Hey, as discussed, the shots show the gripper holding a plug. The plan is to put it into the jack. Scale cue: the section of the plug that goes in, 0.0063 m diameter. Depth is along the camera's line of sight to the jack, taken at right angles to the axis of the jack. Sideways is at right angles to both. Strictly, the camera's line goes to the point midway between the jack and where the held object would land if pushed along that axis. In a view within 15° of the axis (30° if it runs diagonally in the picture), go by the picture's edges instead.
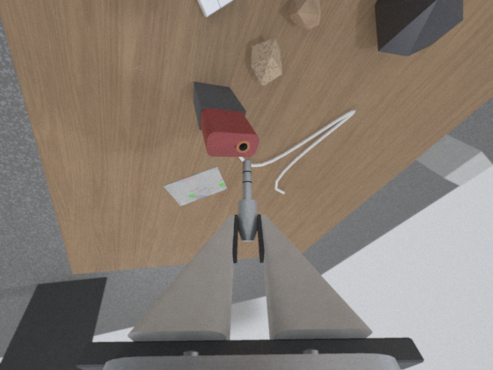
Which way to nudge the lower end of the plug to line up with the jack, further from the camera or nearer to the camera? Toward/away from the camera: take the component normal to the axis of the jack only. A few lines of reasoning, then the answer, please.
Tip at [246, 161], jack at [243, 147]
Gap along the axis ≈ 10.6 mm
Pushed straight in, it lands at [242, 152]
Its miss has a component of 4.8 px further from the camera
Scale that way ≈ 1.09 px/mm
Offset = 4.8 / 1.09 = 4.4 mm
So: Nearer

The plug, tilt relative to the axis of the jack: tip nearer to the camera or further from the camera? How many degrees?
Nearer, 17°

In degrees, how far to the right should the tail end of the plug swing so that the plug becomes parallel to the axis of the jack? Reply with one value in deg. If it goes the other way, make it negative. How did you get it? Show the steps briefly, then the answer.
Tip at [246, 161]
50 mm back along its center line: [247, 233]
If it were straight, that would be at [274, 218]
The difference has a component of 32.7 px to the left
At about 1.77 px/mm, that's 32.7 / 1.77 = 18.5 mm
Its tail end leans asin(18.5 / 50) = 22° that way, so its tip points to the right
So: 22

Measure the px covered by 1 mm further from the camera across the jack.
1.1

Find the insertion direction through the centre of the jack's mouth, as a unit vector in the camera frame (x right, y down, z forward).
[-0.28, -0.69, 0.67]

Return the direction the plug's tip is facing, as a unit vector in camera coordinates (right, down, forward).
[-0.01, -0.93, 0.37]
